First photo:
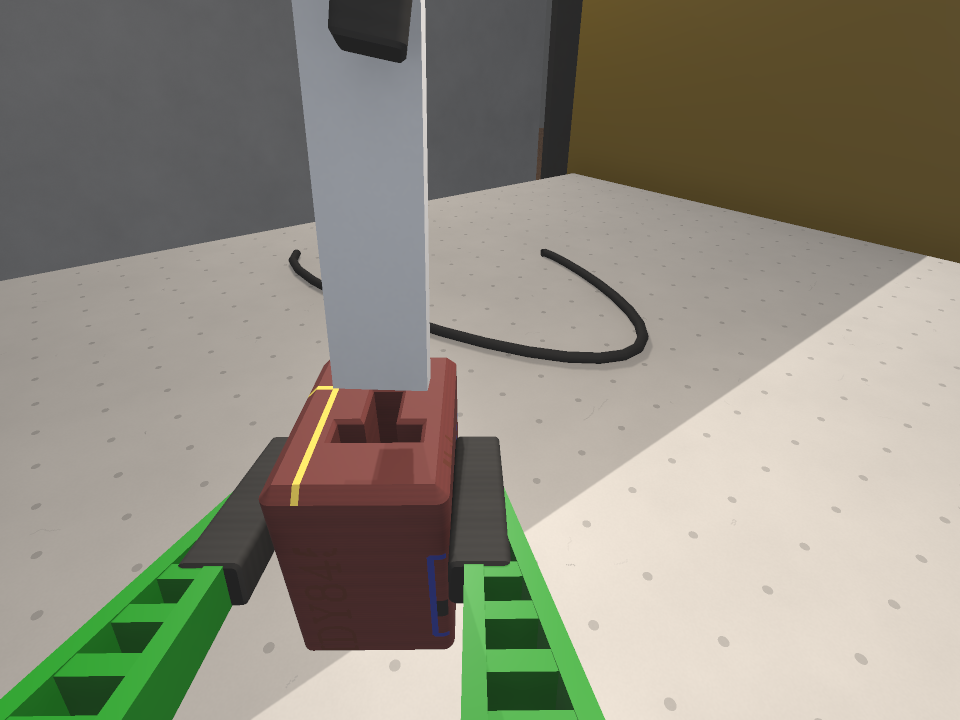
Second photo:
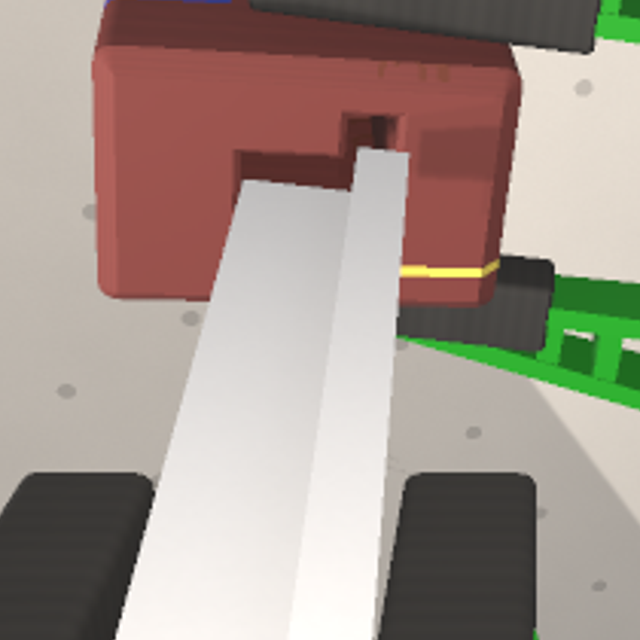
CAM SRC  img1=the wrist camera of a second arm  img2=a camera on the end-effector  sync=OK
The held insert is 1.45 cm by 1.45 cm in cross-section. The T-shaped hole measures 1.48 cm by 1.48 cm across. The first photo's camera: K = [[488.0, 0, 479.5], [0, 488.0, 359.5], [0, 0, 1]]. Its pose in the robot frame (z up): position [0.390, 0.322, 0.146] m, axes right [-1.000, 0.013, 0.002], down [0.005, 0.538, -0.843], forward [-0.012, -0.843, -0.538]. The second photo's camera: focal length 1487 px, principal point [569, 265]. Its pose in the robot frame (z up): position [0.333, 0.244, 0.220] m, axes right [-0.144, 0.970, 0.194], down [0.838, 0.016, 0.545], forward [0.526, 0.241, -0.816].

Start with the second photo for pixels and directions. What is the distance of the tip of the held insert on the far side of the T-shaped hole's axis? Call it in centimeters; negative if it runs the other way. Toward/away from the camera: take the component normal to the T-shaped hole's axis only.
-0.2
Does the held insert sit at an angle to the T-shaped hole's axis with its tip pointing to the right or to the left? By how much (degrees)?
right, 7 degrees
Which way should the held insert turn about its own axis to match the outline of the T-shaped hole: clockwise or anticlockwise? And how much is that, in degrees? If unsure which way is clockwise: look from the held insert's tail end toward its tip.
anticlockwise, 1 degree
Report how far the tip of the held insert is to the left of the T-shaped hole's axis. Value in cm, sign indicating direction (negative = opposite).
0.0
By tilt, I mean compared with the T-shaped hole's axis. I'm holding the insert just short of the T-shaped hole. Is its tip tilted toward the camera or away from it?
Away from the camera.
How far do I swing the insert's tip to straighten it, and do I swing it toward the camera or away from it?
2°, toward the camera
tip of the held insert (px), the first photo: [388, 369]
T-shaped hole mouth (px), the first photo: [382, 412]
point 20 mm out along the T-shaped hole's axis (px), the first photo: [369, 309]
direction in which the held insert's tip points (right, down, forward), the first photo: [-0.03, 0.91, 0.41]
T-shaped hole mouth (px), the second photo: [317, 184]
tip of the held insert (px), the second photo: [322, 213]
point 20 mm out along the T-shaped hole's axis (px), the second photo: [324, 298]
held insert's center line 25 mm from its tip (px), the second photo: [294, 369]
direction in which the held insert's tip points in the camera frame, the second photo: [-0.06, -0.51, 0.86]
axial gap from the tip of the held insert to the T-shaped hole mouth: 0.9 cm
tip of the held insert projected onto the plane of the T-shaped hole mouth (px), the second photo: [319, 166]
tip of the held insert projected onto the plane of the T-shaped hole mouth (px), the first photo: [393, 412]
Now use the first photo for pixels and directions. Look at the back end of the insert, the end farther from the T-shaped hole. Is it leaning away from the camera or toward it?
Away
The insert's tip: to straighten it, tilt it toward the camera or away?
Away, by 6°.
